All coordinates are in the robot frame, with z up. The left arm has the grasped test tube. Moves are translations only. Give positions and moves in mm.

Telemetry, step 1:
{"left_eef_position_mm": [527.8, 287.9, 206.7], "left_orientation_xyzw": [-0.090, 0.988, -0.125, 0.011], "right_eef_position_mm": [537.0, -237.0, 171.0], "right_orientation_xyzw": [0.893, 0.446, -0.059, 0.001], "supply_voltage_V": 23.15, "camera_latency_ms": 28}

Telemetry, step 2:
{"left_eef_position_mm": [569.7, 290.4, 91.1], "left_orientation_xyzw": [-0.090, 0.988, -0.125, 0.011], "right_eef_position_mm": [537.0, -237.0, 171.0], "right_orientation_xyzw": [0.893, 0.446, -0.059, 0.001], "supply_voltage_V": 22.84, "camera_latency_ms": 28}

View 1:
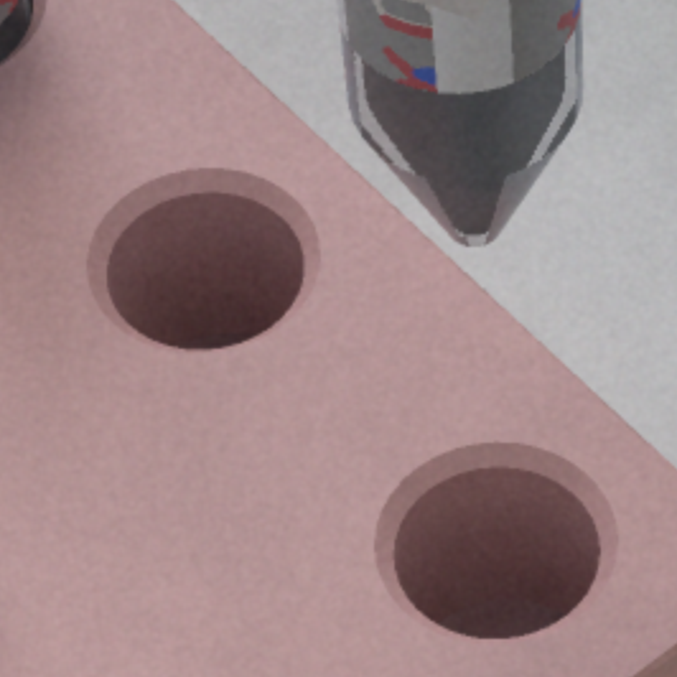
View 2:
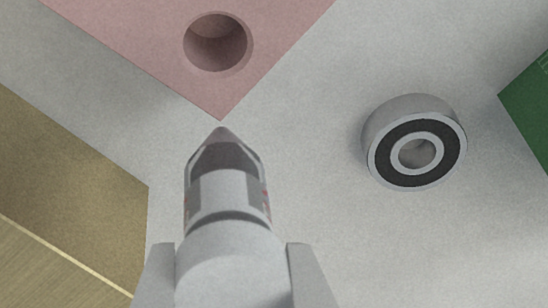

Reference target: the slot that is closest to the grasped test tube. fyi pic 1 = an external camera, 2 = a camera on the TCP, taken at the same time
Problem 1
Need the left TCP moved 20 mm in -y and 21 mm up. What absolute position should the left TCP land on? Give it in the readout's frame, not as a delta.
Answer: [569.7, 270.4, 112.1]

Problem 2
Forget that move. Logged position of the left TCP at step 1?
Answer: [527.8, 287.9, 206.7]

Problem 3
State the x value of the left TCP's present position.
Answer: 569.7

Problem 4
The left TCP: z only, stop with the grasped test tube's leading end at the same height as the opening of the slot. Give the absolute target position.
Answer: [569.7, 290.4, 54.5]
